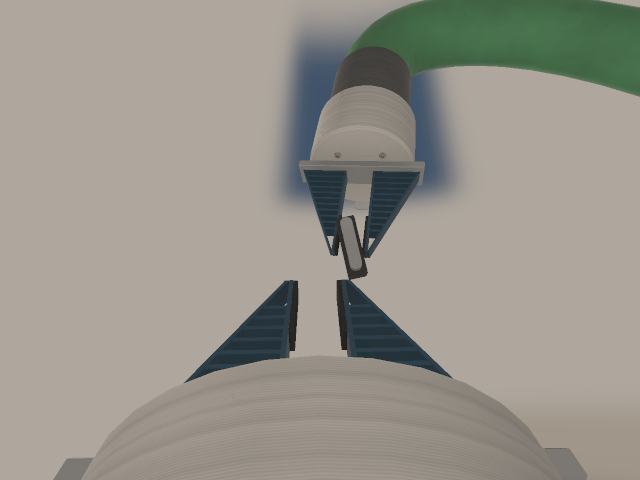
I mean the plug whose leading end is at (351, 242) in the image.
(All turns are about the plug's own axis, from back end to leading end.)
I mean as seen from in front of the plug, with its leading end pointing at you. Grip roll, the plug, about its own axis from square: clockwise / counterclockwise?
counterclockwise
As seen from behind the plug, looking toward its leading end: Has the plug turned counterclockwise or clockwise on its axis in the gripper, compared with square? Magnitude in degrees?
18° clockwise
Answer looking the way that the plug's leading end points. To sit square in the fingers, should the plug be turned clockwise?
no
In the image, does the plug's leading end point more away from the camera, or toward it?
toward
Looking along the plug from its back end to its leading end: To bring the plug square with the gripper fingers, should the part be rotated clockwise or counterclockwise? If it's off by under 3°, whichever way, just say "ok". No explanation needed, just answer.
counterclockwise
